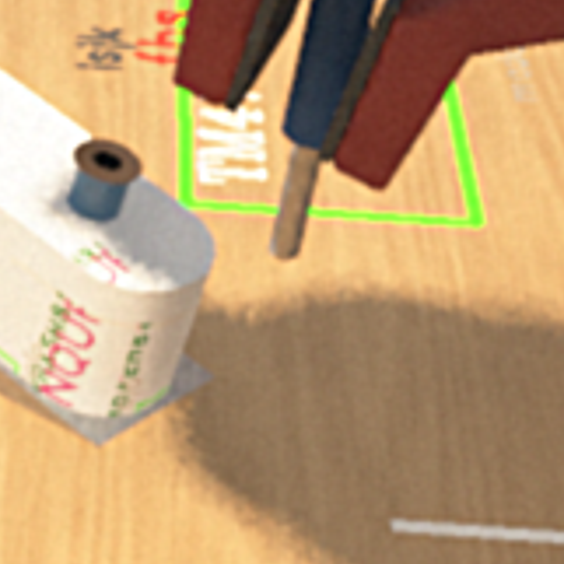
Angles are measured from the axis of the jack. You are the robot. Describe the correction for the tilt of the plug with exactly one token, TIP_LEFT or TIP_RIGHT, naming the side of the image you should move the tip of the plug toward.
TIP_LEFT
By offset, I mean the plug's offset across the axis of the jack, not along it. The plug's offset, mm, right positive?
24.9 mm
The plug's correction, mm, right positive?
-24.9 mm
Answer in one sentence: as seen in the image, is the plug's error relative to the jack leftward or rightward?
Its error is rightward.
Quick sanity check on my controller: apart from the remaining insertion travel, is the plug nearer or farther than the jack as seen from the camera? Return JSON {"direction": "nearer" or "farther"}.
{"direction": "nearer"}
